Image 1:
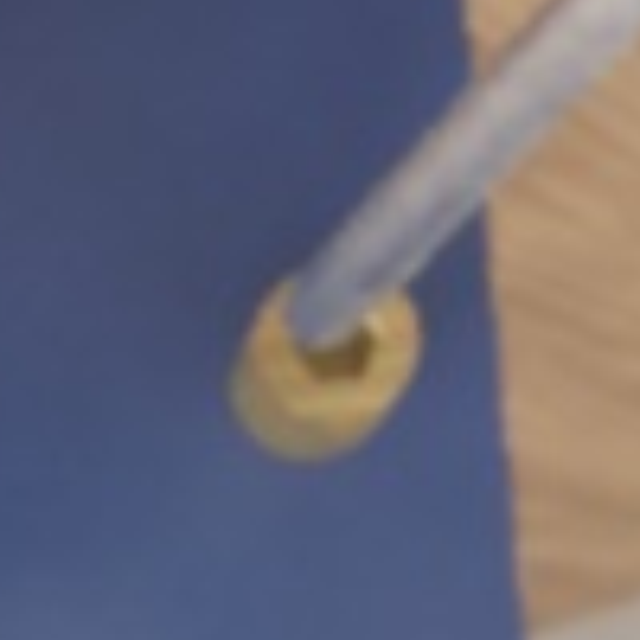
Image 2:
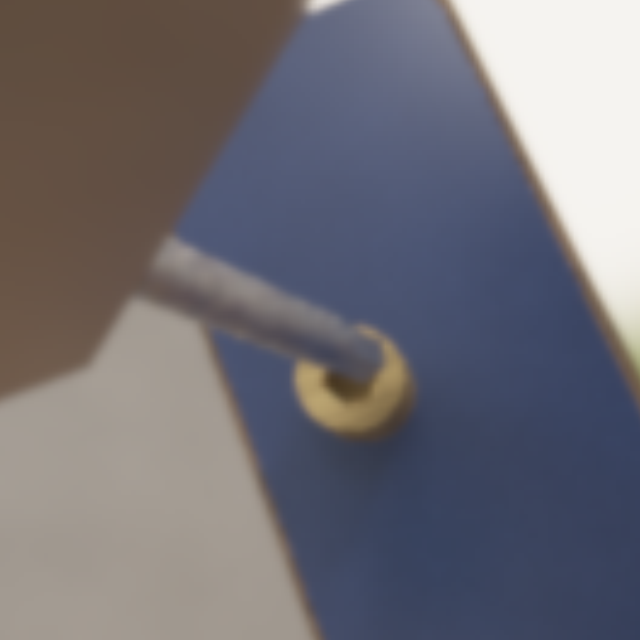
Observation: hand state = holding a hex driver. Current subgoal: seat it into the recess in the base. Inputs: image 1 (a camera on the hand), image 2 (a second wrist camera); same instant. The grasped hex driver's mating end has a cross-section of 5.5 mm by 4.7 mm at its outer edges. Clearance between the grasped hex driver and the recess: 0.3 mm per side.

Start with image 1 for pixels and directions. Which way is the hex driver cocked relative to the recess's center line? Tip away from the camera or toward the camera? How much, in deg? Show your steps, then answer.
If it were straight, the hex driver would be seen about 23° from end-on
It's seen about 30° from end-on
Its tail end leans 30 - 23 = 7° away from the camera, so its tip points toward the camera
So: Toward, 7 degrees
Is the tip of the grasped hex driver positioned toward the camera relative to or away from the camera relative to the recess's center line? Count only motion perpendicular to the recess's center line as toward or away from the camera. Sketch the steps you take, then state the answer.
Image 1: tip at (316, 314), recess at (337, 340)
Image 2: tip at (362, 357), recess at (349, 377)
Let g be the gap along the axis, d the offset away from image 1's camera, and s the offset to the right in image 1
s ≈ -2.2 mm
In image 1 it looks 0.8 mm out along the axis: 0.39 g + 0.92 d + 0.02 s = 0.8
In image 2 it looks 0.6 mm out along the axis: 0.28 g - 0.55 d + 0.79 s = 0.6
Solving: g = 5.5 mm, d = -1.4 mm
So: Toward
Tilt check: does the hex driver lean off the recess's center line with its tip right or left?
Left
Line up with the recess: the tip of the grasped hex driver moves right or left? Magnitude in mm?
Right, 2.2 mm
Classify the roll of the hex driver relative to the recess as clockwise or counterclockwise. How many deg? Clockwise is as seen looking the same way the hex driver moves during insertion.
Counterclockwise, 13 degrees
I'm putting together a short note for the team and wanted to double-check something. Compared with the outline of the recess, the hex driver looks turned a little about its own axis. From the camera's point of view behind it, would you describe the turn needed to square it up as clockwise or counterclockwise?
Clockwise
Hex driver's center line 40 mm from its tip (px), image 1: (576, 35)
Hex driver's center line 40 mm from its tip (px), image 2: (204, 290)
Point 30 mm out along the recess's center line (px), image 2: (283, 309)
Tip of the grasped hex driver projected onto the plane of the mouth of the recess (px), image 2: (372, 368)
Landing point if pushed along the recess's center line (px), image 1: (299, 344)
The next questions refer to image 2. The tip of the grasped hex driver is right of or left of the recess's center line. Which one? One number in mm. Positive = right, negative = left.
2.5
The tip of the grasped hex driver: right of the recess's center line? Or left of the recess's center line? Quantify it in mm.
Right, 2.5 mm
